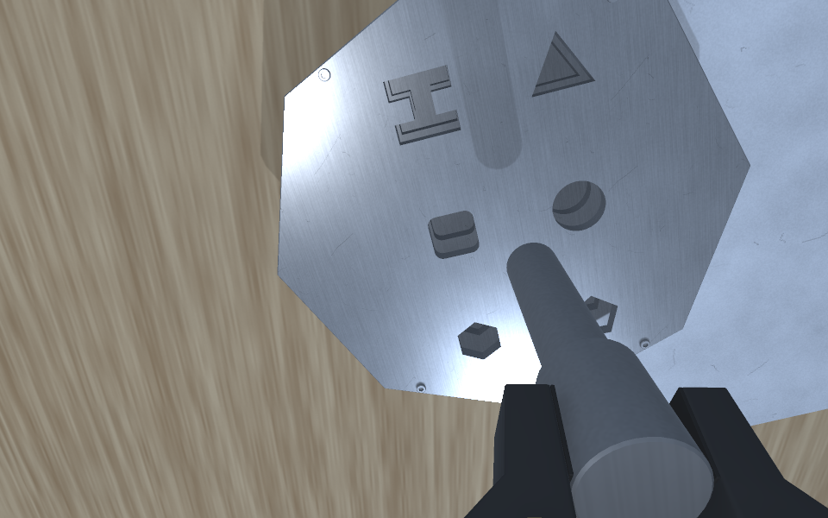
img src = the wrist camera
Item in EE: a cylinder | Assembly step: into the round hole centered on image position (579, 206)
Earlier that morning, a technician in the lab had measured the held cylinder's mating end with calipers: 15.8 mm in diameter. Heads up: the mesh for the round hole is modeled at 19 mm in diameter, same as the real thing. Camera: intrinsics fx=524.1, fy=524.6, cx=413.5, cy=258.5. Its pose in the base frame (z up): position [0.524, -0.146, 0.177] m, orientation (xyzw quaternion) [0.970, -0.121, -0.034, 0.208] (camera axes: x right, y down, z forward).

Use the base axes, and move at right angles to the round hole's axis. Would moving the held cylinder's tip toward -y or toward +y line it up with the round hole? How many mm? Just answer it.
3.3 mm +y
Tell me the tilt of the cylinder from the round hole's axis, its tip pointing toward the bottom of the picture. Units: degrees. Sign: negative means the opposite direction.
1
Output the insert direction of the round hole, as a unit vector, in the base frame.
[0.00, 0.00, -1.00]
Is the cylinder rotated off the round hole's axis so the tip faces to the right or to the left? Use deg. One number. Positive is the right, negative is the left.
0
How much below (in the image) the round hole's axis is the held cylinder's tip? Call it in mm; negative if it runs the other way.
9.1
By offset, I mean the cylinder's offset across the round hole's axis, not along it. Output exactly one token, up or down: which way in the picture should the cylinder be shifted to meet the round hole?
up
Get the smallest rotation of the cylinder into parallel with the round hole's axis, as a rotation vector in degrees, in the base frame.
[1, -1, 0]
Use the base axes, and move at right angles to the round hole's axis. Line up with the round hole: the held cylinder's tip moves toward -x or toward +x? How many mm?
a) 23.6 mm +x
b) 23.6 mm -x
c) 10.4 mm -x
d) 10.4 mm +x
a
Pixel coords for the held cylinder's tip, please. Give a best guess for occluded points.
x=531, y=264
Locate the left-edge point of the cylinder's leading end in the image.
x=509, y=264
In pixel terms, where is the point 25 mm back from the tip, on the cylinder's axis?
x=549, y=301
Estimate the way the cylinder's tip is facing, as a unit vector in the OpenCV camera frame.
[0.01, -0.39, 0.92]
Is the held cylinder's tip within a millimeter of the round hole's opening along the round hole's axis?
no
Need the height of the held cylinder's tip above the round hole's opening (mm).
30.6
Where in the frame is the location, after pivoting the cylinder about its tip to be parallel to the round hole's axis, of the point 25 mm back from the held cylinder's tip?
x=548, y=303
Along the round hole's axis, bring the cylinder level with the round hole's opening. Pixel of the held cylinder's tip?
x=515, y=229
